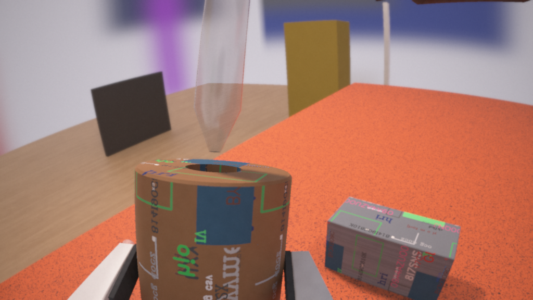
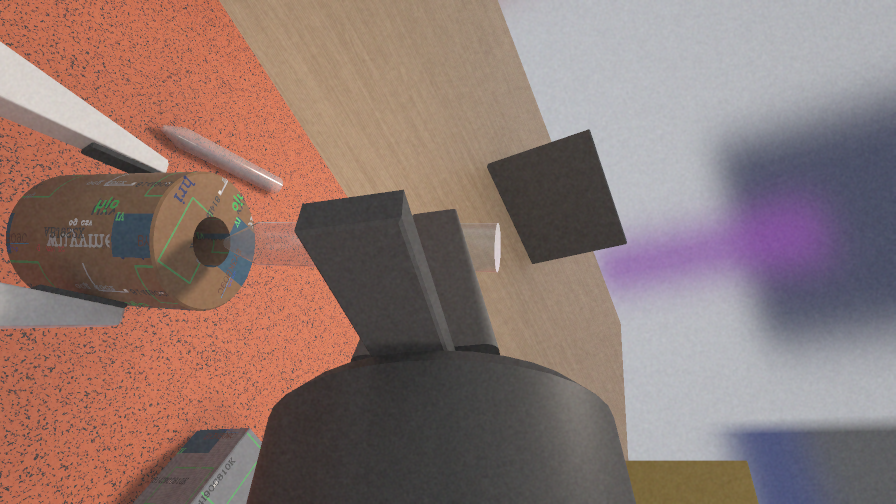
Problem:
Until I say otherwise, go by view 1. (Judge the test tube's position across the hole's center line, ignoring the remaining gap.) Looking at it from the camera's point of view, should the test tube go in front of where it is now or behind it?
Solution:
front

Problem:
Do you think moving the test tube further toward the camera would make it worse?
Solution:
No

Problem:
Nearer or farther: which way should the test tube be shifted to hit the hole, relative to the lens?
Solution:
Nearer
